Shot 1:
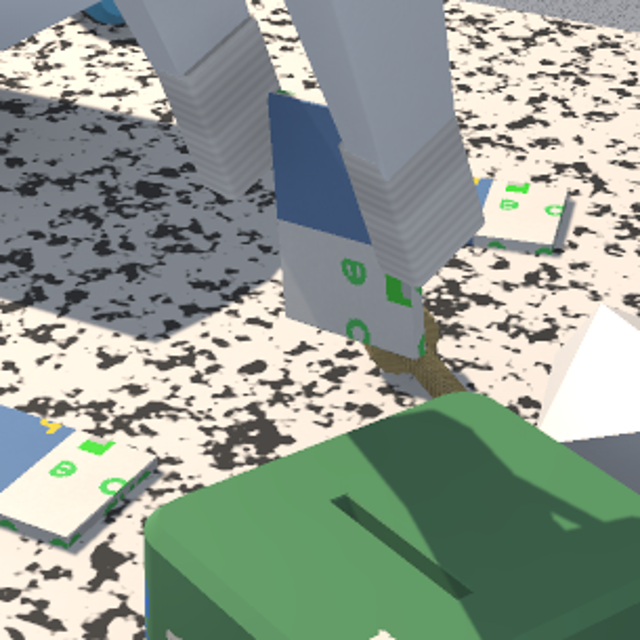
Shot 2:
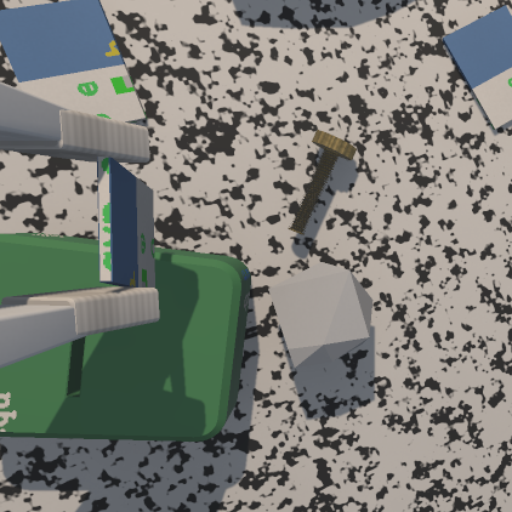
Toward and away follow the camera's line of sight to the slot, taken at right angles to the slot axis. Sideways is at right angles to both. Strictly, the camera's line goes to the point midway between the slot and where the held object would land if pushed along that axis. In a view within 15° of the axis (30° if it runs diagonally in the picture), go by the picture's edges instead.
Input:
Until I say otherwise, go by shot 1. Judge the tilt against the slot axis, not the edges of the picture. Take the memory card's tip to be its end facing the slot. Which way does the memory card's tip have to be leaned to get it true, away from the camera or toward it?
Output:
Away
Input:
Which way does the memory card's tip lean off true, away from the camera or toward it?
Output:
Toward
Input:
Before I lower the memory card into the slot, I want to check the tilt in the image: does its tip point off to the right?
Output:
Yes
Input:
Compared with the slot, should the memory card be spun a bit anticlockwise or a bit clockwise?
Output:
clockwise
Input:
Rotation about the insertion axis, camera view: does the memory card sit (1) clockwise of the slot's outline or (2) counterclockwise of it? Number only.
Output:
2
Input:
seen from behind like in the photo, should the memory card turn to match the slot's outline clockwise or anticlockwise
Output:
clockwise
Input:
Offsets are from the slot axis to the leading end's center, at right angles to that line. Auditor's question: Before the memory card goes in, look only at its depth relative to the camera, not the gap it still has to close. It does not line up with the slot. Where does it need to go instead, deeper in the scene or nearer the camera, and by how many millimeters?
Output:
Nearer the camera, 31.7 mm
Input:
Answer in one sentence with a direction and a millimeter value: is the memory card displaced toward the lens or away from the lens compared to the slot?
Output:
It is displaced 31.7 mm away from the lens.
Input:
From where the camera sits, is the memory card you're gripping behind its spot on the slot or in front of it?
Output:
Behind
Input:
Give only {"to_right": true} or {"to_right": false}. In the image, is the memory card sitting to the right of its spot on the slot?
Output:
{"to_right": false}
